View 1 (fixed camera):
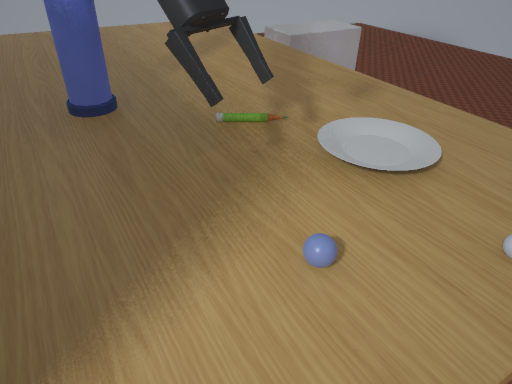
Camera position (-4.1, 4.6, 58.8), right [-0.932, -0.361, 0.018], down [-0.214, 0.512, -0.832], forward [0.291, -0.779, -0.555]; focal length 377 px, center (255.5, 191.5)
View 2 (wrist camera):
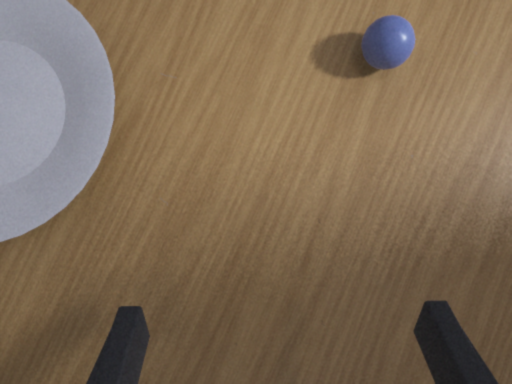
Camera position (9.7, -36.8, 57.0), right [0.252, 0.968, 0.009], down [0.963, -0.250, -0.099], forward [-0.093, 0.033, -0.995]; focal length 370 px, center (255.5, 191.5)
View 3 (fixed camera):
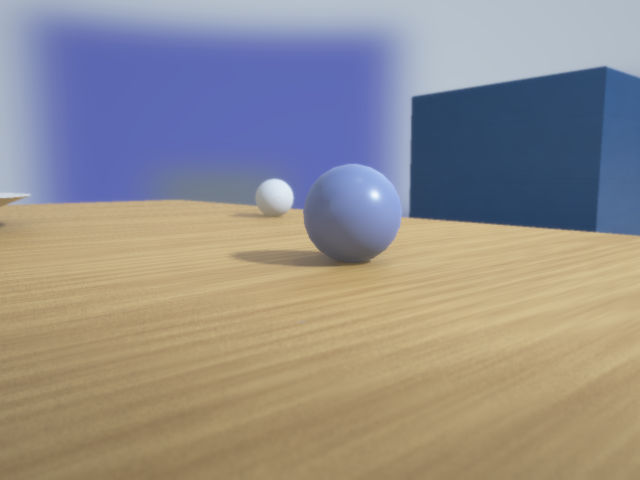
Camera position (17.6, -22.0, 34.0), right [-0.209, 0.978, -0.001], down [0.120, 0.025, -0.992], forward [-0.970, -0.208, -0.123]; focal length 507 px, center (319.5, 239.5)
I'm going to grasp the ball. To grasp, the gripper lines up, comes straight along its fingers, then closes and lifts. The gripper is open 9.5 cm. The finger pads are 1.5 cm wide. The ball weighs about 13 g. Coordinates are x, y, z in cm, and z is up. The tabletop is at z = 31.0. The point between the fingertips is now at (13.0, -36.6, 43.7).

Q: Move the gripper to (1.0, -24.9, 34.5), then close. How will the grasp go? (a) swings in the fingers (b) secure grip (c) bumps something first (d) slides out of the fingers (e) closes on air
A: e

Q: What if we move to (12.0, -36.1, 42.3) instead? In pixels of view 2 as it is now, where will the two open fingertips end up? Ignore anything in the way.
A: (163, 283) and (405, 279)

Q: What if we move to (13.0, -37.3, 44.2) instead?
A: (121, 330) and (404, 325)

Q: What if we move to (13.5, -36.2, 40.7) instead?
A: (179, 313) and (400, 309)

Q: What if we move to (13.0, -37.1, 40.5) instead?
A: (156, 305) and (373, 302)
